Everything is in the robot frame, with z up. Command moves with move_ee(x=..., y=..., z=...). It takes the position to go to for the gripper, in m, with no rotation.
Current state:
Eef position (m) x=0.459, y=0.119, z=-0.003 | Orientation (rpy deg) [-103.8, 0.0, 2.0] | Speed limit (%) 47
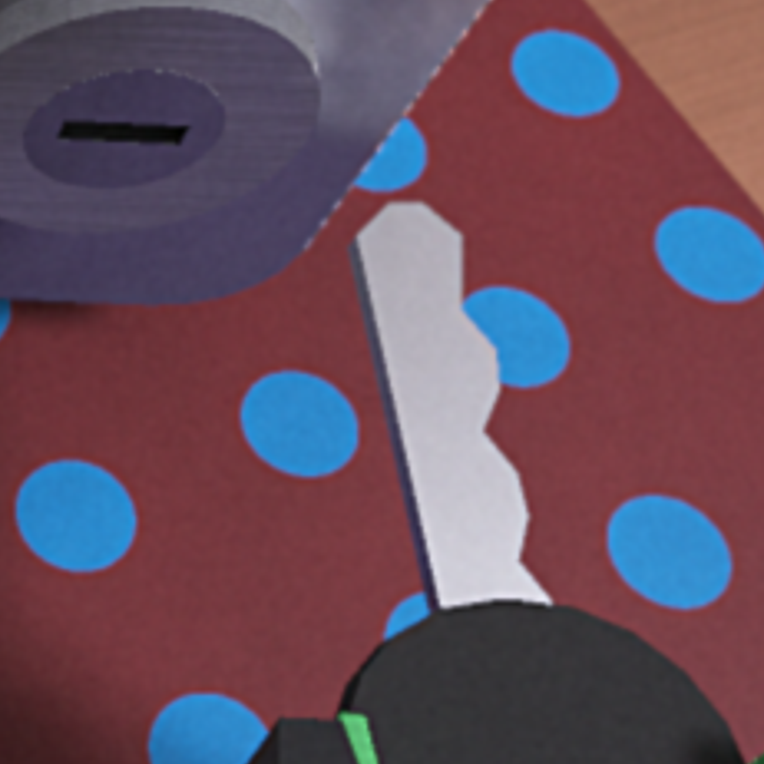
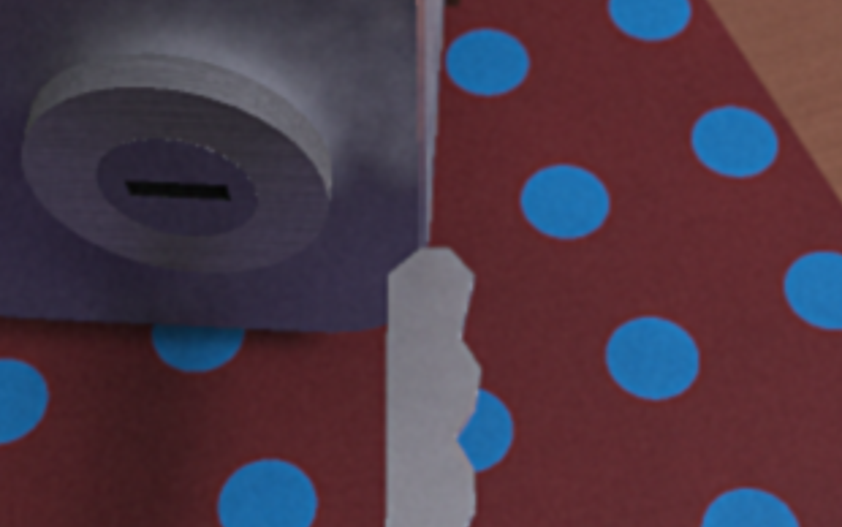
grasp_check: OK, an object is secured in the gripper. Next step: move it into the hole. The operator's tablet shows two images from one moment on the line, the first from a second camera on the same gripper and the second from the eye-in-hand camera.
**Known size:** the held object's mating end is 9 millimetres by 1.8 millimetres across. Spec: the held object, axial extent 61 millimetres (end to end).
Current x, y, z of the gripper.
x=0.459, y=0.119, z=-0.003
